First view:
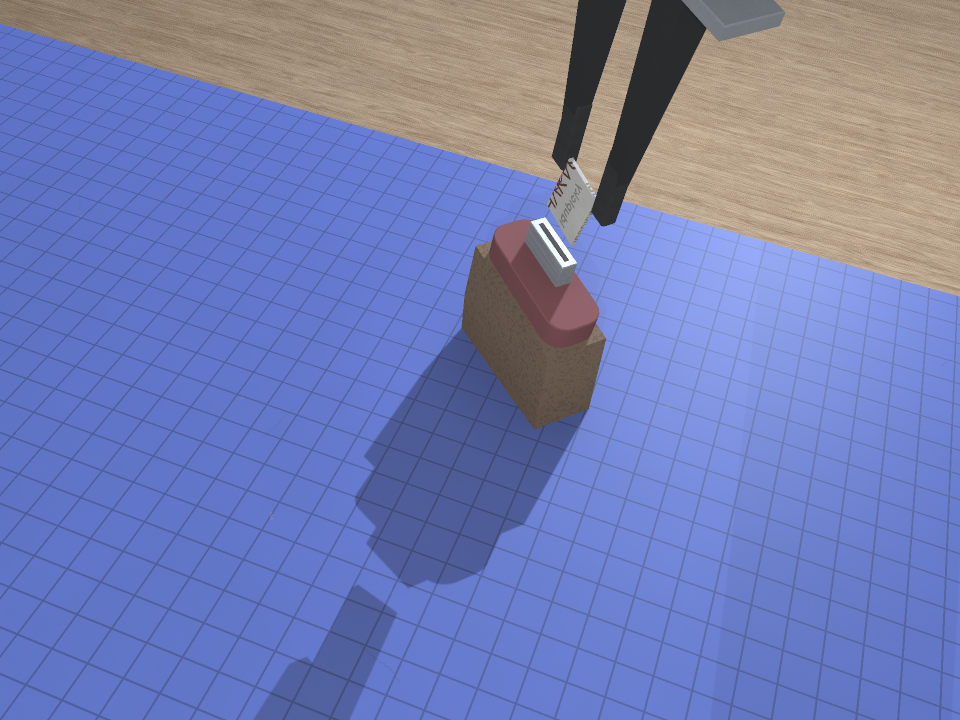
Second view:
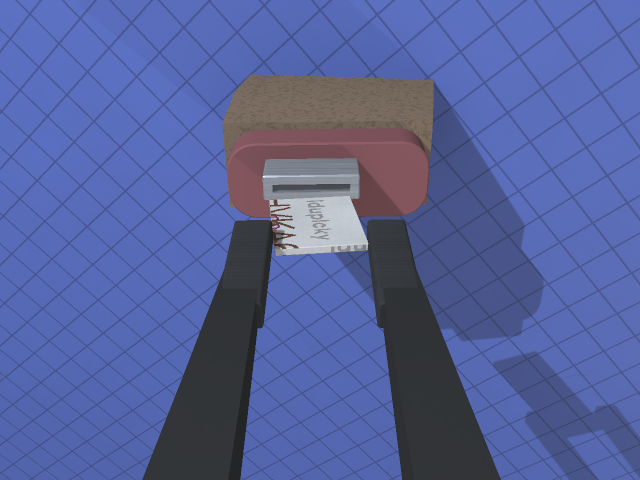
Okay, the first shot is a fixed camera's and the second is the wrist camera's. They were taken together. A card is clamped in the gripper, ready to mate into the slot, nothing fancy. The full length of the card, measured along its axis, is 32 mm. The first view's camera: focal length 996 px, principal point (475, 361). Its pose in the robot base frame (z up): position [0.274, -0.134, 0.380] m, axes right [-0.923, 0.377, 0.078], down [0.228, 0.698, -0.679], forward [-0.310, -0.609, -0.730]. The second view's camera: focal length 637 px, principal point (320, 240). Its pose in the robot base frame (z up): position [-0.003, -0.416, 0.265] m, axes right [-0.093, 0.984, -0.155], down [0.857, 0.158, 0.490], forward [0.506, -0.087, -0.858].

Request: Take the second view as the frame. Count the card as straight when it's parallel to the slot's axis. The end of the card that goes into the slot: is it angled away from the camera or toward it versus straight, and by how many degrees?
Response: Away from the camera, 3°
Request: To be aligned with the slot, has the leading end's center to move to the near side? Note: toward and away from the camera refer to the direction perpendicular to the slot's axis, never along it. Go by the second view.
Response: no
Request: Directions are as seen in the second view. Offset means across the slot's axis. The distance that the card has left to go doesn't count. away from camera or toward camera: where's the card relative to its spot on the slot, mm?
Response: toward camera, 1.0 mm
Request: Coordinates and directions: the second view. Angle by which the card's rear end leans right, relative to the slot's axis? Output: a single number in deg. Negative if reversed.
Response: +6
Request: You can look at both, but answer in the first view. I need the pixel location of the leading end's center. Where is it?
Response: (560, 224)
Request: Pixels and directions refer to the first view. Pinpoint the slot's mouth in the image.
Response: (553, 242)
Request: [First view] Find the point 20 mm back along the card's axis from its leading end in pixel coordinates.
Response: (575, 196)
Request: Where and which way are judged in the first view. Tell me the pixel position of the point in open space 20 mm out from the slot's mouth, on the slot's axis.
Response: (563, 212)
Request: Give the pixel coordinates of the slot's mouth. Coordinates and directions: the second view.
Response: (311, 188)
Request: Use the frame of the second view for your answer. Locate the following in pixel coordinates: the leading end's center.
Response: (309, 200)
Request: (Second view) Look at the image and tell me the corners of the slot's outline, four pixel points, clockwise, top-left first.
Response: (272, 184), (350, 183), (350, 191), (272, 192)
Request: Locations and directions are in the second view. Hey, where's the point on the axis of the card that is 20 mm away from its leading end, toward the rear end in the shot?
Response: (316, 229)
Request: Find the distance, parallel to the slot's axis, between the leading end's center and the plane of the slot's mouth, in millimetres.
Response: 11.2 mm
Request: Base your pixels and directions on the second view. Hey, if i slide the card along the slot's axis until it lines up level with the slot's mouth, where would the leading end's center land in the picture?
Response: (310, 185)
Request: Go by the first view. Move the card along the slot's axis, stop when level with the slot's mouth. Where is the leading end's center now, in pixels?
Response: (555, 240)
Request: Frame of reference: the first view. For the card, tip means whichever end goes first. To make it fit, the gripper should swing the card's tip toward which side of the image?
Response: Right
